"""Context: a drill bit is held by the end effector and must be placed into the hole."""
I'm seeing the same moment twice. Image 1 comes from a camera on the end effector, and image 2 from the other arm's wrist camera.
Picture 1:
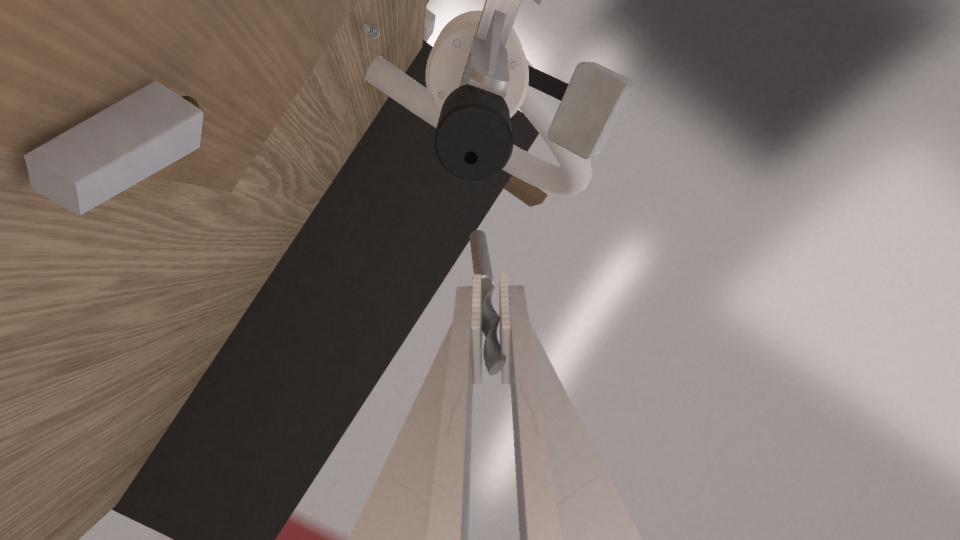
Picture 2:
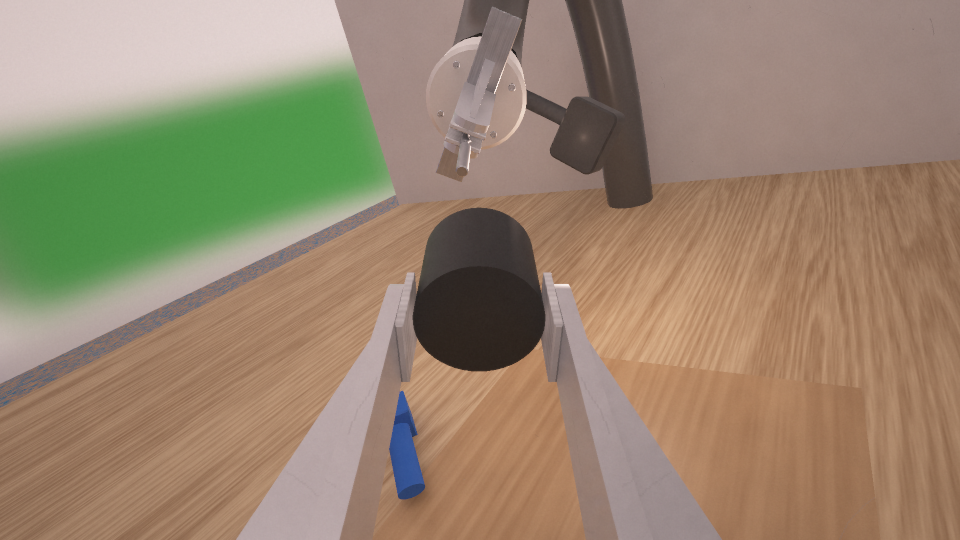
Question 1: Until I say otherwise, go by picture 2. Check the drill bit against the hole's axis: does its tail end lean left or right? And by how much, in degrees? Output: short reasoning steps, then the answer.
Leading end at (461, 171)
30 mm back along its center line: (465, 146)
If it were straight, that would be at (463, 150)
The difference has a component of 1.4 px right
At about 1.97 px/mm, that's 1.4 / 1.97 = 0.7 mm
Its tail end leans asin(0.7 / 30) = 1° that way, so its leading end points left
So: 1 degree right
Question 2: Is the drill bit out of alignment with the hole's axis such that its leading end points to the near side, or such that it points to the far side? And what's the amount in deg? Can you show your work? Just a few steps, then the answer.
Leading end at (461, 171)
30 mm back along its center line: (465, 146)
If it were straight, that would be at (463, 150)
The difference has a component of 4.9 px to the near side
At about 1.94 px/mm, that's 4.9 / 1.94 = 2.5 mm
Its tail end leans asin(2.5 / 30) = 5° that way, so its leading end points to the far side
So: 5 degrees to the far side
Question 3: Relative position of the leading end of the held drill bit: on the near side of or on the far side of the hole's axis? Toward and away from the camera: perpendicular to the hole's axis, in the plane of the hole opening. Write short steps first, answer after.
Picture 2: leading end at (461, 171), hole at (459, 253)
Picture 1: leading end at (477, 236), hole at (470, 158)
Let g be the gap along the axis, d the offset away from picture 2's camera, and s the offset to the right in picture 2
s ≈ -1.7 mm
In picture 2 it looks 37.1 mm out along the axis: 0.5 g - 0.87 d - 0.01 s = 37.1
In picture 1 it looks 4.2 mm across the axis (right is positive): -0.99 d + 0.17 s = 4.2
Solving: g = 66.3 mm, d = -4.5 mm
So: Near side
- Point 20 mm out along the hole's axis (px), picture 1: (469, 175)
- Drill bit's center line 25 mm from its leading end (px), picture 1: (483, 276)
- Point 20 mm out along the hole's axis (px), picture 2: (461, 226)
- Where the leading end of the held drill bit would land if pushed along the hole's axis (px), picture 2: (455, 241)
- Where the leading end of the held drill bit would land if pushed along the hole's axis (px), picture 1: (479, 163)
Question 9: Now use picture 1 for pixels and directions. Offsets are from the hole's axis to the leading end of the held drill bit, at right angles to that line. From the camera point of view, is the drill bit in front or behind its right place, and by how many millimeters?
Behind, 2.5 mm
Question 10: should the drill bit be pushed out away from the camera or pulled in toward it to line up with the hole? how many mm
pulled in toward the camera, 2.5 mm
